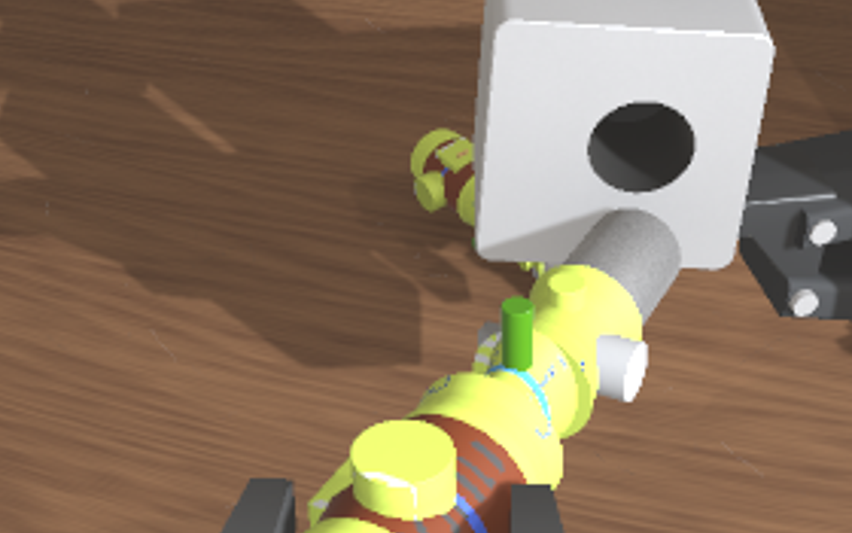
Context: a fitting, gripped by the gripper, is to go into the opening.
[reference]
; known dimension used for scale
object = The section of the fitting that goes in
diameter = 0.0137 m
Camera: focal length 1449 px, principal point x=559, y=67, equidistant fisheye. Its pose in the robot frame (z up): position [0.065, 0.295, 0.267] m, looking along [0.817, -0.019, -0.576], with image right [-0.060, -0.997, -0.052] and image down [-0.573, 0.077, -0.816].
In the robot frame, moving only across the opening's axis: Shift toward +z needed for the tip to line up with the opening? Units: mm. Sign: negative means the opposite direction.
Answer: +14.9

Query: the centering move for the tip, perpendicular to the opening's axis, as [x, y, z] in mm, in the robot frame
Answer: [1.4, -1.4, 14.9]

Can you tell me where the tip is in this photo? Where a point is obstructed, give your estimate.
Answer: x=637, y=248

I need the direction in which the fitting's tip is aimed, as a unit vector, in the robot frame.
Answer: [0.87, -0.45, -0.19]

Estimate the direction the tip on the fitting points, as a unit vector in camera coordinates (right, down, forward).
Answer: [0.41, -0.38, 0.83]

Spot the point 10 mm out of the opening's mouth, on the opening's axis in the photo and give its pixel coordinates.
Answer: x=649, y=188

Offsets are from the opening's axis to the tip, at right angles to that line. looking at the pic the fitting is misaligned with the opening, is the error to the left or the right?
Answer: to the left

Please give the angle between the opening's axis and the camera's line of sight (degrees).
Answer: 33

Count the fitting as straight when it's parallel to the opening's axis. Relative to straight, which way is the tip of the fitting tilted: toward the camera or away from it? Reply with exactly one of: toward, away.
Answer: away

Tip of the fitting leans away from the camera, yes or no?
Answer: Yes

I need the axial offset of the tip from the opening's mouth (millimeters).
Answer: 3.2

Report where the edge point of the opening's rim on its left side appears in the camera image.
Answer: x=588, y=158

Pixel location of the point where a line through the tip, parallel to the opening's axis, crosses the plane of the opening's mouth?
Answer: x=635, y=235

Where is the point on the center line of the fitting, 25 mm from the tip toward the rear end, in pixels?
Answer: x=566, y=341

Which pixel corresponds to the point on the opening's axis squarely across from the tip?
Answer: x=644, y=160

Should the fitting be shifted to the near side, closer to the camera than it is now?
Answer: Yes

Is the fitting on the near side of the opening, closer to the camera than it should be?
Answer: No

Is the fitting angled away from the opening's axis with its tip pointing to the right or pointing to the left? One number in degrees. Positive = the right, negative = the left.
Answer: +26

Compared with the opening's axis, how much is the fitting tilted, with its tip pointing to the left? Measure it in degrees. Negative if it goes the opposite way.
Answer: -26

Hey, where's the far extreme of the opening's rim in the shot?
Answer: x=649, y=191

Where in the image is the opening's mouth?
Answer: x=641, y=147

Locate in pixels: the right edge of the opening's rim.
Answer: x=694, y=137

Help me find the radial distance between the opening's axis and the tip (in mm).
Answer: 15.0
